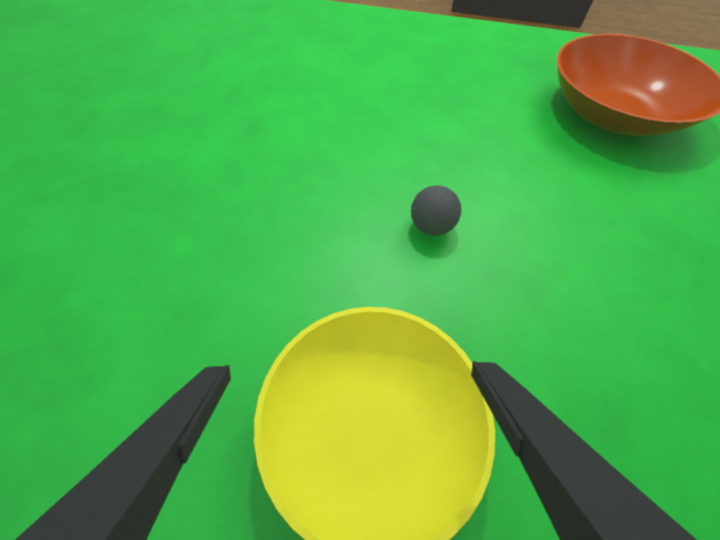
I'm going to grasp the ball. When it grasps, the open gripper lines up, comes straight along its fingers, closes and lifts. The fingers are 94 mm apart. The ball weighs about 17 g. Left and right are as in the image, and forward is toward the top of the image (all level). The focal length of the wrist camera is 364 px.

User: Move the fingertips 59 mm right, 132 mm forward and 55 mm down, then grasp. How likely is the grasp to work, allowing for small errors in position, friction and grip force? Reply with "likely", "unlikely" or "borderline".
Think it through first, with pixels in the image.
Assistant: Open fingertips: [371, 212] and [501, 211]
Their height above the table: 31 mm
Way in: clear.
The fingers overlap it by 3 mm from their tips.
They meet a corner or a slope.
That's too steep for friction to hold.
Answer: unlikely

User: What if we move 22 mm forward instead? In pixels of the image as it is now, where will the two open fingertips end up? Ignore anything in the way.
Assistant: [240, 318] and [462, 316]

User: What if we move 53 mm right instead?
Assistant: [367, 372] and [604, 368]
